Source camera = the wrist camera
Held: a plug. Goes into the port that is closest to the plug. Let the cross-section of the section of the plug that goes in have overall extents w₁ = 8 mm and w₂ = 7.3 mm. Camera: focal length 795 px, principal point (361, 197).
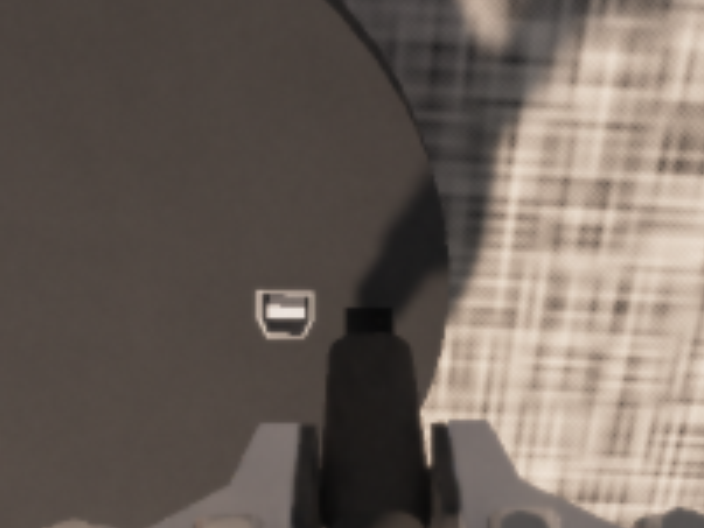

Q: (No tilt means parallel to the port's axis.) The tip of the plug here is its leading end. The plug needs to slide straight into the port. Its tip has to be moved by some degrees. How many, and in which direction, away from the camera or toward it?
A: 2 degrees, toward the camera.
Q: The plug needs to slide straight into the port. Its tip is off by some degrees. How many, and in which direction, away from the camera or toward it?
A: 2 degrees, away from the camera.
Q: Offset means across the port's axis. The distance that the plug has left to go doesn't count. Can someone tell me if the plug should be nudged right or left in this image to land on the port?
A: It should be nudged left.
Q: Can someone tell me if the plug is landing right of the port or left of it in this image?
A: It's landing right of it.
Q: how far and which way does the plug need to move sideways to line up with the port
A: 14.7 mm left
